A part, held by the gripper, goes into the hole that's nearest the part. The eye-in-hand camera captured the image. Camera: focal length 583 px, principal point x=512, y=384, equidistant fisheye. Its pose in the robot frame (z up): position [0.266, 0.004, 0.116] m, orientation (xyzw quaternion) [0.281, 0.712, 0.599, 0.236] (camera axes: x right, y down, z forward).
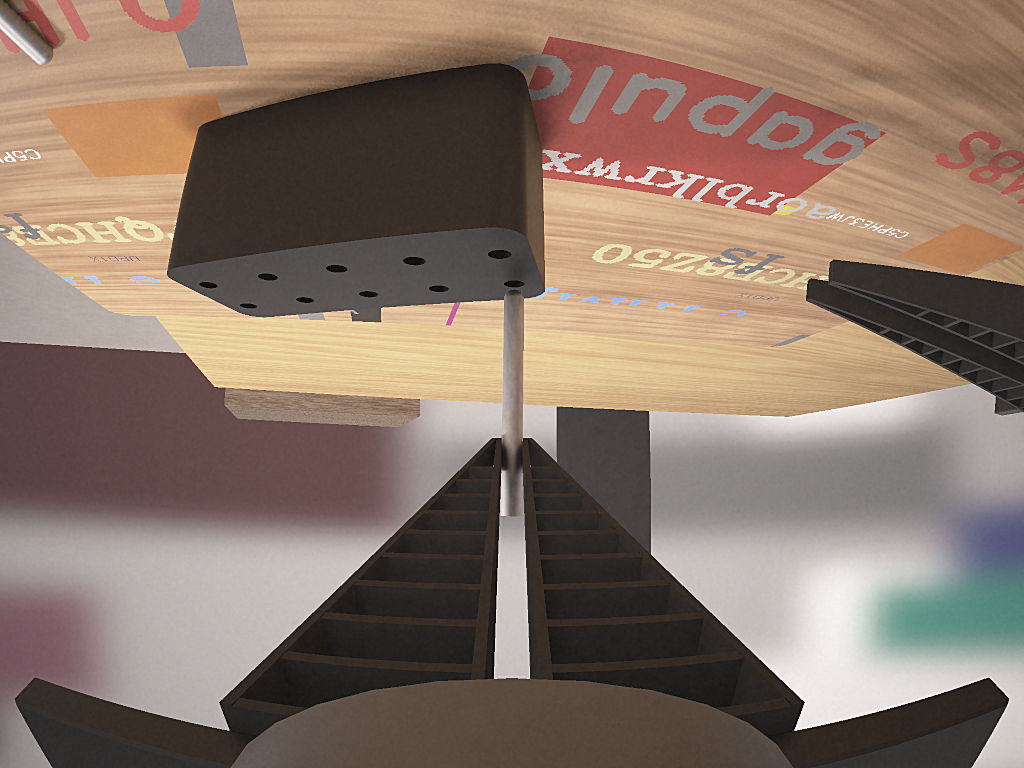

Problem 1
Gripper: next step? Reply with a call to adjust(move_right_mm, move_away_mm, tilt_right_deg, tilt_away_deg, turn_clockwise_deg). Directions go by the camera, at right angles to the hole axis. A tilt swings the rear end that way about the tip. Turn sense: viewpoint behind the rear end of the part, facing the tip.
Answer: adjust(0.0, 0.0, 1, 1, 0)

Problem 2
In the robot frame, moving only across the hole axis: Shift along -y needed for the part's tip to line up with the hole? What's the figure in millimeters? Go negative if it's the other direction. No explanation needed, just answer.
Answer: 0.0

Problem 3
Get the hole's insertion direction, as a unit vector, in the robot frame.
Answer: [0.00, 0.00, -1.00]

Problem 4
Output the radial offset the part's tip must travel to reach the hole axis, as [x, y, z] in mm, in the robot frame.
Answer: [0.0, 0.0, 0.0]
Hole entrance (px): x=514, y=284
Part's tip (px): x=514, y=290
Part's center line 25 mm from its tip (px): x=513, y=368
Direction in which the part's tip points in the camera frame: [0.01, -0.98, 0.19]
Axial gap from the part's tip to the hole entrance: 2.1 mm
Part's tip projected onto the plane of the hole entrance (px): x=514, y=284
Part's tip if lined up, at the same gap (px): x=514, y=290
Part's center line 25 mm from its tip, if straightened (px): x=514, y=368
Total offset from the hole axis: 0.0 mm
